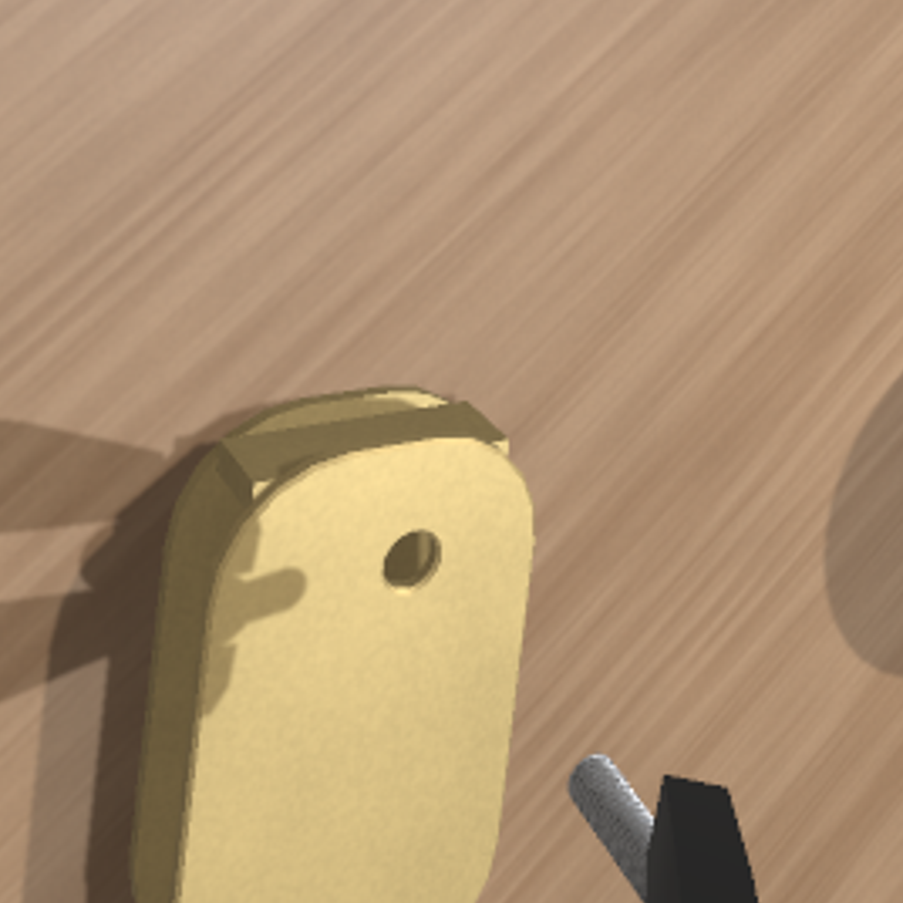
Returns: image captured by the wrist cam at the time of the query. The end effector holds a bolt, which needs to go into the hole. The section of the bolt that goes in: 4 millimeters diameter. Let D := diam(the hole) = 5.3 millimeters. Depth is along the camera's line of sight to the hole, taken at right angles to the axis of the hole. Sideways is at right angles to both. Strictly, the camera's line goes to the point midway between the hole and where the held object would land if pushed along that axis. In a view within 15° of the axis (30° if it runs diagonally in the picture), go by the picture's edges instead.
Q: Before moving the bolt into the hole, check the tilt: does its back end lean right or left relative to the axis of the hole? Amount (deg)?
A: Left, 4 degrees

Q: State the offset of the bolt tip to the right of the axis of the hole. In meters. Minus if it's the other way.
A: -0.0005

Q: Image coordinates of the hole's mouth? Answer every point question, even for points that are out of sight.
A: (411, 562)

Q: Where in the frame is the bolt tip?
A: (589, 776)

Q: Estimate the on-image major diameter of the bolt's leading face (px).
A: 57 px

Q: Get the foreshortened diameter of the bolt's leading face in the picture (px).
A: 37 px

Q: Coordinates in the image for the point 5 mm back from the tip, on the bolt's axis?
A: (620, 820)

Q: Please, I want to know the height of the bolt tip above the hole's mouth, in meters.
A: 0.0330 m

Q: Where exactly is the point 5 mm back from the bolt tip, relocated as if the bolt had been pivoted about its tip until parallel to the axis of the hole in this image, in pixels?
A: (624, 816)

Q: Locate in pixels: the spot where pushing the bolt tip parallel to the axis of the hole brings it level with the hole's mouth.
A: (404, 562)

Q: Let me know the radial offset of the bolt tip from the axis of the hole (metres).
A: 0.0008 m
